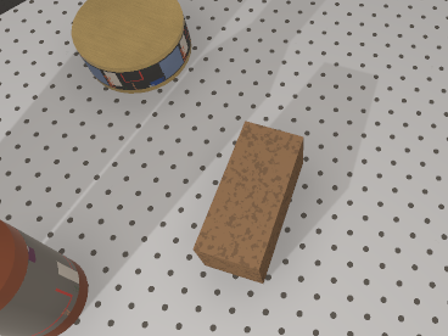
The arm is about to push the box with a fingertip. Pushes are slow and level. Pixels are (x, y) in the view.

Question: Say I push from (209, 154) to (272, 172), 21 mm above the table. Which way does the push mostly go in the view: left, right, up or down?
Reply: right

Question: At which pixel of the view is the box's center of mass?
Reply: (254, 201)

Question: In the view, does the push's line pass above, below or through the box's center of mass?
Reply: Above it

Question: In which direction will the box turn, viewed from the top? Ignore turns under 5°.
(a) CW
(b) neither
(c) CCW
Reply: a
